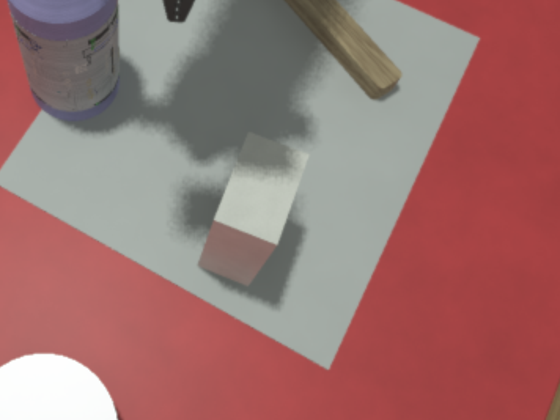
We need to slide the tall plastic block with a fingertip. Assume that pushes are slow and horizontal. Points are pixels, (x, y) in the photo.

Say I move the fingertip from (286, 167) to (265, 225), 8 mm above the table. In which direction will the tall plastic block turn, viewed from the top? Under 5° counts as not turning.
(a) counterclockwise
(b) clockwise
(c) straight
b
